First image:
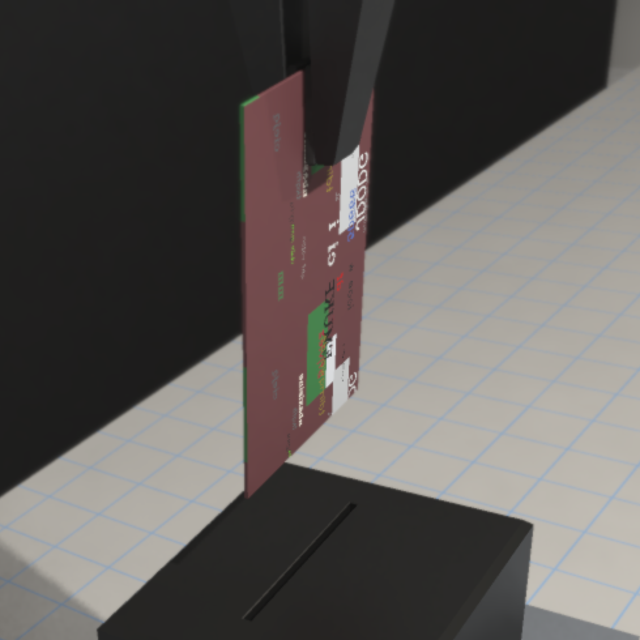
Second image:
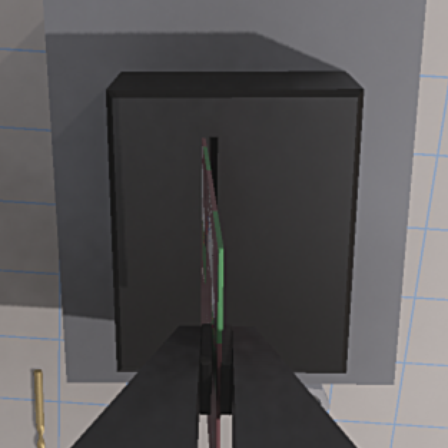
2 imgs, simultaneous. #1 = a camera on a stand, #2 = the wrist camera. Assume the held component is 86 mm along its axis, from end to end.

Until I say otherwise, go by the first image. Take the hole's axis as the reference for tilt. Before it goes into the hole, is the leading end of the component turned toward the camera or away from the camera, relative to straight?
away

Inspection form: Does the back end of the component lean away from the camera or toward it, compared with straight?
The back end leans 2.9° toward the camera.

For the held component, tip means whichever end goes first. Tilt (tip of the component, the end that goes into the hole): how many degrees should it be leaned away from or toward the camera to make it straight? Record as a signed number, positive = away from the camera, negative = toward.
-2.9°

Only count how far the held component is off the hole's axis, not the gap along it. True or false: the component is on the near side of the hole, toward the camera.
False

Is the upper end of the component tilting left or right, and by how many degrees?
Right, 1.7 degrees

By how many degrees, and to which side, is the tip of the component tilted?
1.7° to the left

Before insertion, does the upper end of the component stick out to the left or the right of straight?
right
